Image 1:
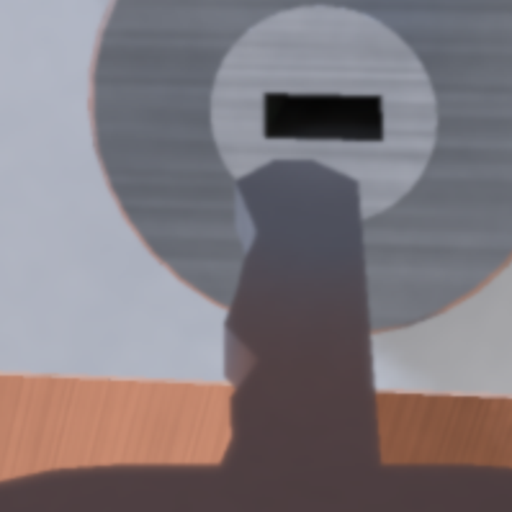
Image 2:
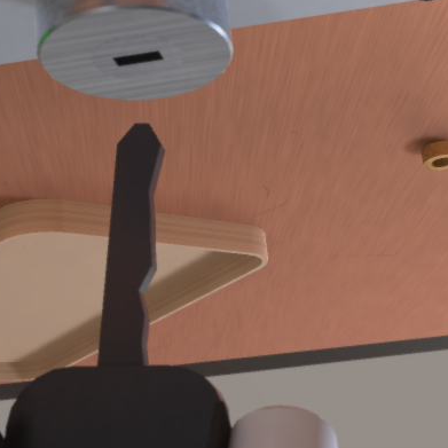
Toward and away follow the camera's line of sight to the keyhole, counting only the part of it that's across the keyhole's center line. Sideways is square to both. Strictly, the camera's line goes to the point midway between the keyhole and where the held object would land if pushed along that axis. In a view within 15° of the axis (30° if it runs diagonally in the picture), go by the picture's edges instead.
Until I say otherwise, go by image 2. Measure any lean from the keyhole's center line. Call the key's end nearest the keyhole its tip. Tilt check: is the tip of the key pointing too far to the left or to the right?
right
